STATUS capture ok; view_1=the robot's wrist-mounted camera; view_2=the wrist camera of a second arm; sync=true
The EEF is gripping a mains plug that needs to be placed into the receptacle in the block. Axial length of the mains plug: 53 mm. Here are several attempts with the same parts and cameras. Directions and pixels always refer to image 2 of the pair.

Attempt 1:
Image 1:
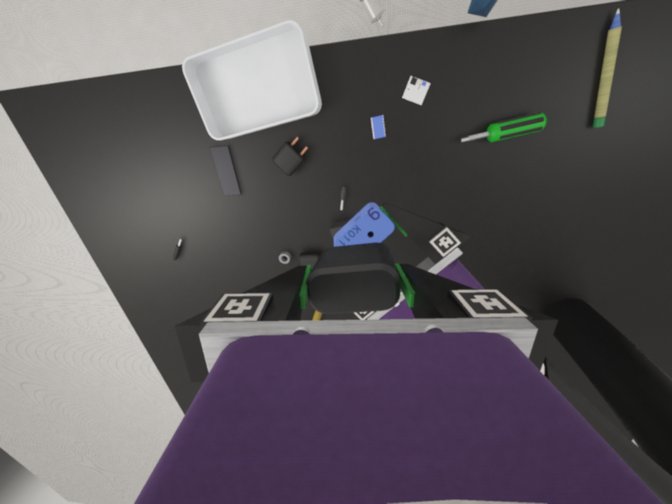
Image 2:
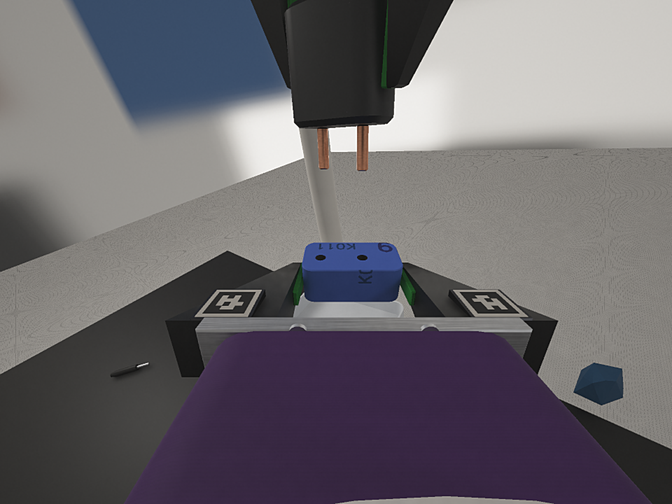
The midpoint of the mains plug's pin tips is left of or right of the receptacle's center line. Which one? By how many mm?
0.1 mm left
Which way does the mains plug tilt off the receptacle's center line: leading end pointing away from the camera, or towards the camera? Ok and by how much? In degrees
7.9 degrees towards
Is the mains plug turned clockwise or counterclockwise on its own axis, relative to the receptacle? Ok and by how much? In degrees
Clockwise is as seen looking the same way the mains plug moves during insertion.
36.4 degrees clockwise
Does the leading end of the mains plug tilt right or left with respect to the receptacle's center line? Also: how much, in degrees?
2.0 degrees right
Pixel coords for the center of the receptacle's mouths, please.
(341, 257)
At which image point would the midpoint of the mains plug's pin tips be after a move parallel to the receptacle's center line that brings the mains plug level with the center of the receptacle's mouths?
(341, 248)
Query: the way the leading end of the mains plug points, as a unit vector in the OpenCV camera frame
[0.03, 0.92, 0.40]

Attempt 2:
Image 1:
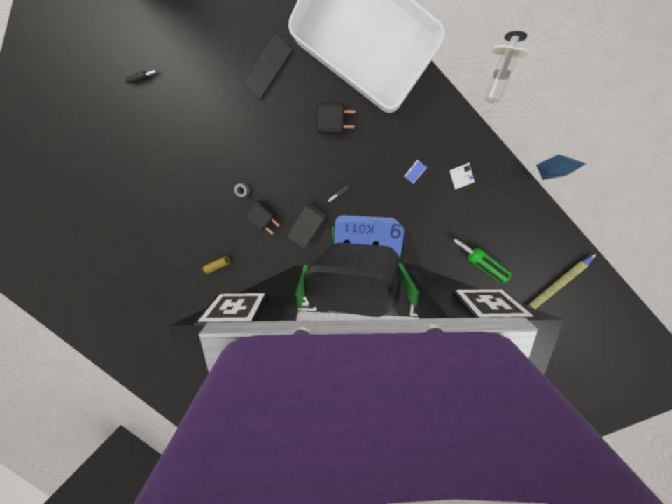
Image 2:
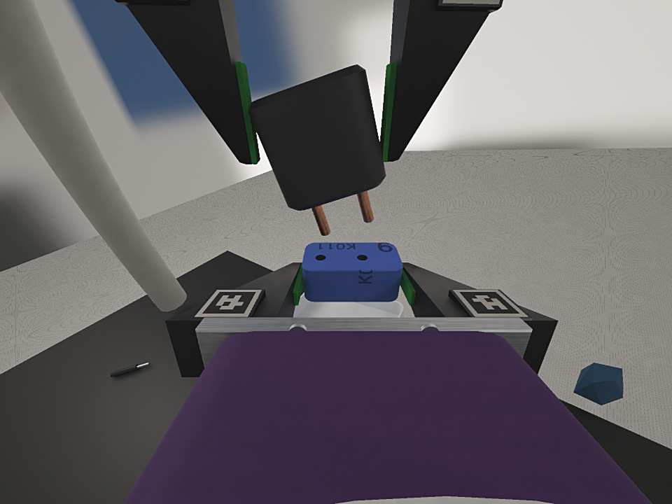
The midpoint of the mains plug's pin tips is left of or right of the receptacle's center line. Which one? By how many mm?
2.4 mm right
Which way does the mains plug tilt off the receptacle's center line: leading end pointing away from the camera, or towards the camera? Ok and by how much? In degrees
1.3 degrees away
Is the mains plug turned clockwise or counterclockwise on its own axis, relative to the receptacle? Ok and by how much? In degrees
4.4 degrees counterclockwise
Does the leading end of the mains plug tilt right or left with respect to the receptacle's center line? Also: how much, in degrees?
16.6 degrees right
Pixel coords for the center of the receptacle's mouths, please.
(341, 257)
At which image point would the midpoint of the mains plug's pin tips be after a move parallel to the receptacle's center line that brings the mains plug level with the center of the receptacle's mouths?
(346, 257)
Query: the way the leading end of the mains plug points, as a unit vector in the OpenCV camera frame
[0.29, 0.81, 0.51]

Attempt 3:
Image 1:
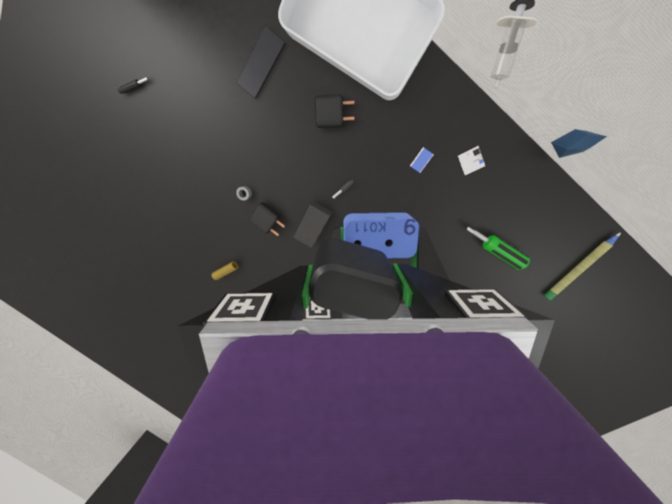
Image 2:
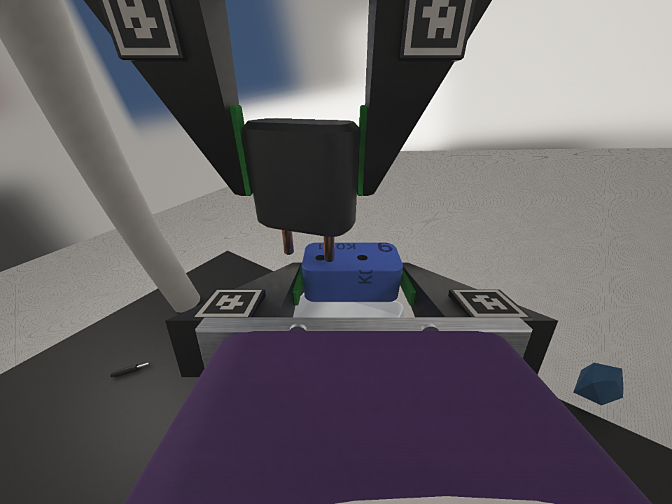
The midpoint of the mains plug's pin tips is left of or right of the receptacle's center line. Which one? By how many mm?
14.5 mm left
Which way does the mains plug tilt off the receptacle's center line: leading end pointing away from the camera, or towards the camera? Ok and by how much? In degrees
0.1 degrees away
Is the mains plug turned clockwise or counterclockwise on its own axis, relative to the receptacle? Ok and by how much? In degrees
17.6 degrees clockwise
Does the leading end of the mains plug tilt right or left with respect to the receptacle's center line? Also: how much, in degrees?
0.2 degrees left
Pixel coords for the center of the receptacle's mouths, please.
(341, 257)
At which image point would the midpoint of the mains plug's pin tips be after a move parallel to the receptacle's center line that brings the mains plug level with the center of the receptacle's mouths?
(309, 261)
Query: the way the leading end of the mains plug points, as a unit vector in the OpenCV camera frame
[0.00, 0.85, 0.52]
